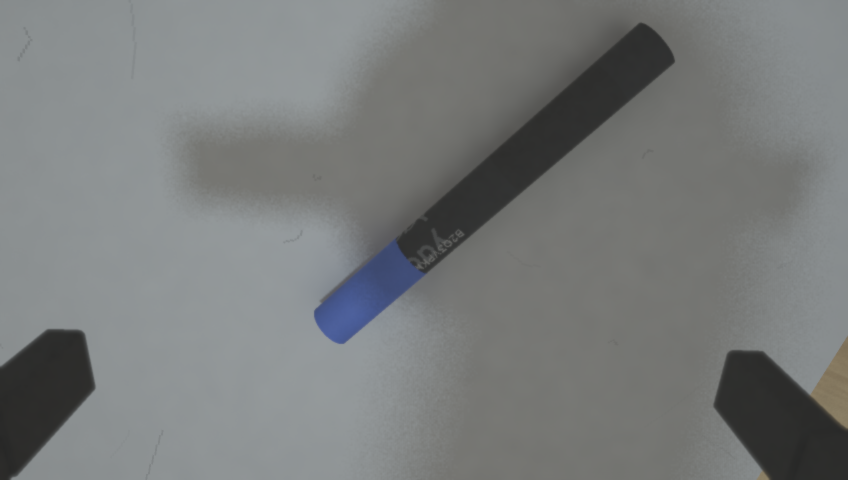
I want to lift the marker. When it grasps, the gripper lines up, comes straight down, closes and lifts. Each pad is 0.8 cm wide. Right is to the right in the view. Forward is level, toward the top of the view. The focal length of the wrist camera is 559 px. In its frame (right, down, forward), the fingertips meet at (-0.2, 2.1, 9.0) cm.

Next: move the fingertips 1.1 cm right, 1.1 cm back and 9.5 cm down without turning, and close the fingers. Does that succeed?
No.

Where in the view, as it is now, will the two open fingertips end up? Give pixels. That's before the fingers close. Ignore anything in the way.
(293, 225) and (601, 236)

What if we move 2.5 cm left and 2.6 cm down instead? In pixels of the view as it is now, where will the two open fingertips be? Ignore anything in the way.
(36, 289) and (533, 305)

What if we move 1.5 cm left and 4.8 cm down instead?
(137, 249) and (557, 263)

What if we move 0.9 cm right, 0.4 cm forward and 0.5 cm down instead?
(161, 322) and (763, 341)

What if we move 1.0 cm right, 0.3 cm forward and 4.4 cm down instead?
(238, 241) and (671, 256)

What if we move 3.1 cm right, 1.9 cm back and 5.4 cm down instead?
(338, 309) and (719, 321)
